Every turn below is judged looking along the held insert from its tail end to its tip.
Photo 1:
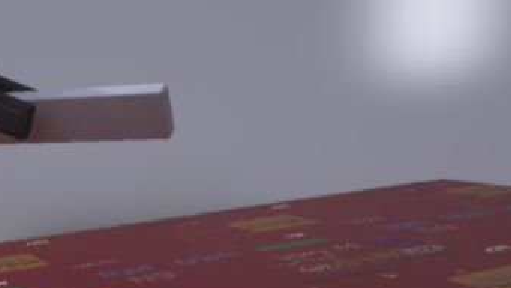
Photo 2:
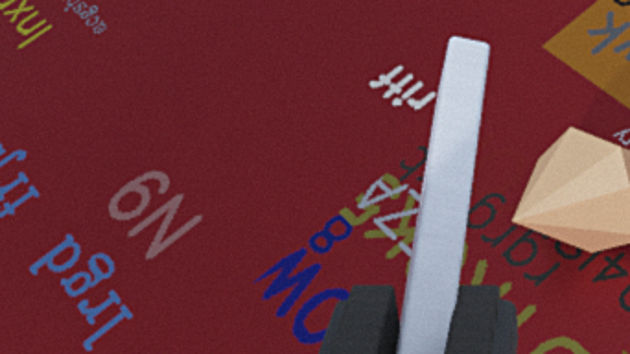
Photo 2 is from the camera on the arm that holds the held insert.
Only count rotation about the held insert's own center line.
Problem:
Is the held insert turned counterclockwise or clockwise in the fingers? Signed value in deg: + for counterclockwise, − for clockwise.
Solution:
-16
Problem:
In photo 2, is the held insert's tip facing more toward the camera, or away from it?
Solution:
away
